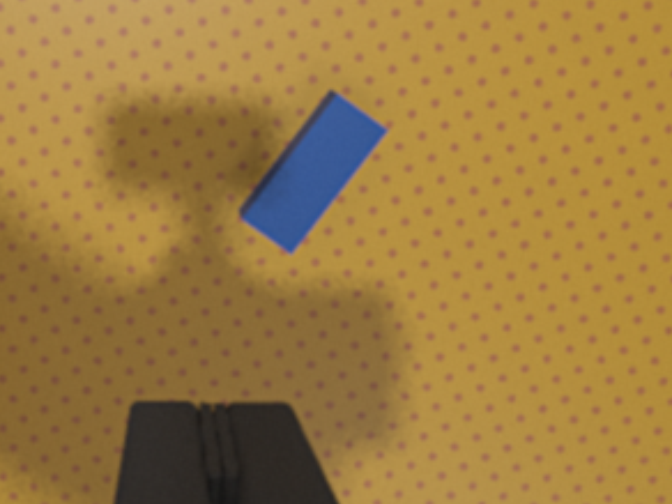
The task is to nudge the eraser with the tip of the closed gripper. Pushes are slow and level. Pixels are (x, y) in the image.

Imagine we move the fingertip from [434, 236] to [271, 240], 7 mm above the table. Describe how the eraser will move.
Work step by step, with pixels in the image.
In the image, it goes mostly left.
The center of mass is at [311, 171].
The push's line passes below the center of mass.
Pushing left, below the center of mass, turns it clockwise.
Answer: It slides, and turns clockwise by about 30° (seen from above).
